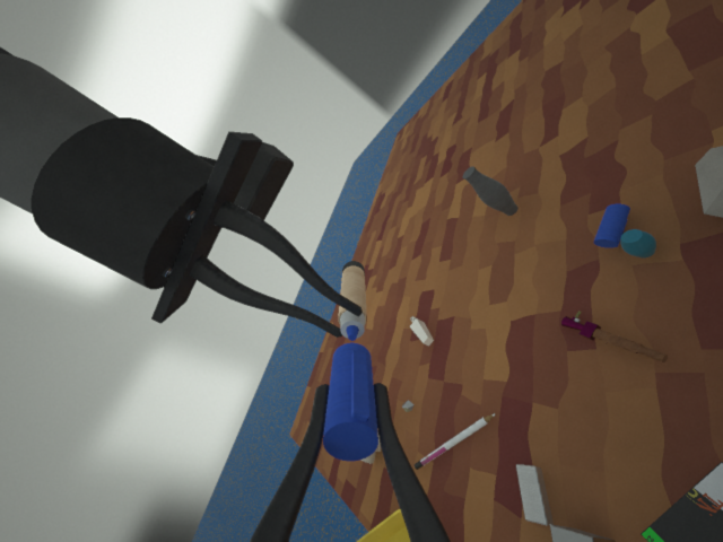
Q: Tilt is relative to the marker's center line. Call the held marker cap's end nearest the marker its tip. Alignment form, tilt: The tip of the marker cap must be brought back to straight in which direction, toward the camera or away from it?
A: The tip must be brought back 8° toward the camera.
